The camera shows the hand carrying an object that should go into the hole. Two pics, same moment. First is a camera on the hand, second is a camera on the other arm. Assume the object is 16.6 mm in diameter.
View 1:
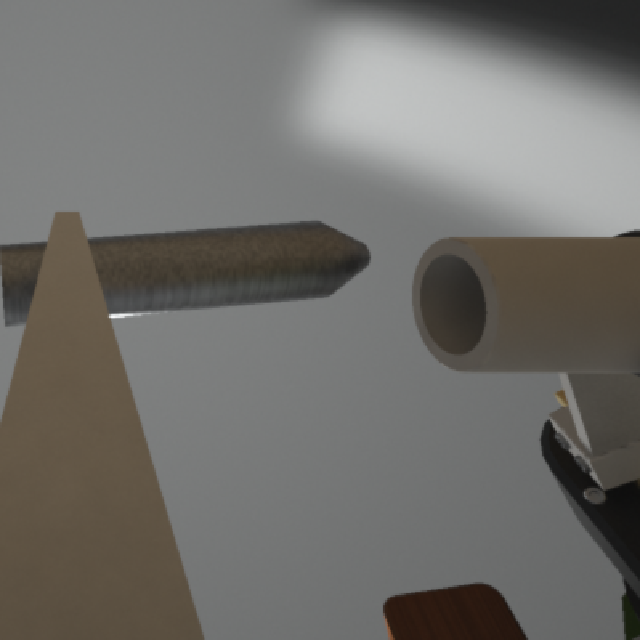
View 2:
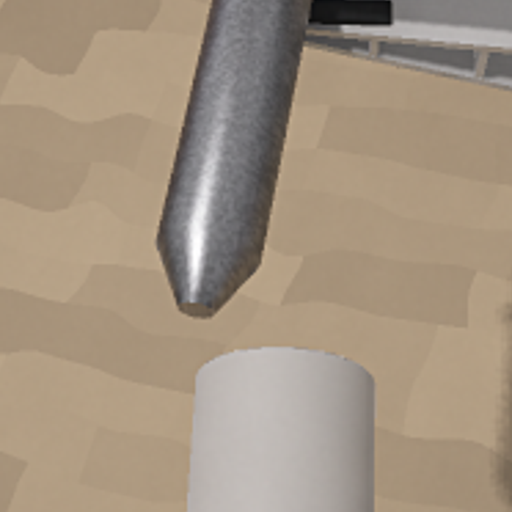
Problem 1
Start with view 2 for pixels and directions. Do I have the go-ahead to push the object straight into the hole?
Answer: Not yet. Swing the object's back end 7° to the left, pivoting on its tip. Move the object 13.9 mm to the right and 2.9 mm nearer to the camera. Then slide it straight in.
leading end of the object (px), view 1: (361, 255)
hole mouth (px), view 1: (450, 304)
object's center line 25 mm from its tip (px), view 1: (251, 264)
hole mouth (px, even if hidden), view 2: (285, 380)
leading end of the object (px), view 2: (196, 310)
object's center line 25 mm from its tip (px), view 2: (226, 169)
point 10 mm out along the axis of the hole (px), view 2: (288, 318)
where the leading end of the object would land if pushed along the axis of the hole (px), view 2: (190, 382)
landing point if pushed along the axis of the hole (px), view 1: (416, 255)
